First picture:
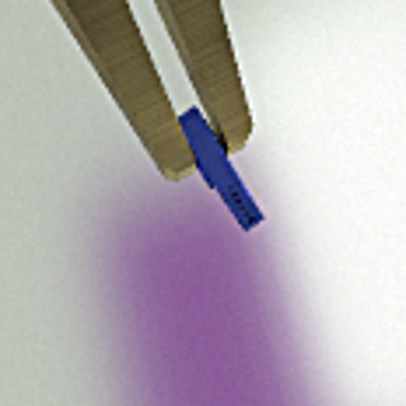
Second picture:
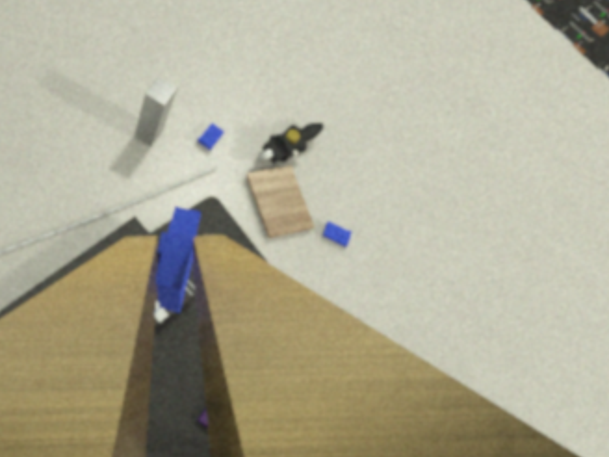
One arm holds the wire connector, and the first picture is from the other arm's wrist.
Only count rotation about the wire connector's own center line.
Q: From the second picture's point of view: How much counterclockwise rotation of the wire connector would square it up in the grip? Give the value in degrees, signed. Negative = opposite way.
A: +15
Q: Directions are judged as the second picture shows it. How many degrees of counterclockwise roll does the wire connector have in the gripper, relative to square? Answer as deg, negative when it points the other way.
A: -15
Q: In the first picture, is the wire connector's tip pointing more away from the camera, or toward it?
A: toward
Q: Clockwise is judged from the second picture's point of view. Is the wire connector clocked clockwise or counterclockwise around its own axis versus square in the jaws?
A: clockwise
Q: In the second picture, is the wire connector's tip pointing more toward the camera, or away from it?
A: away
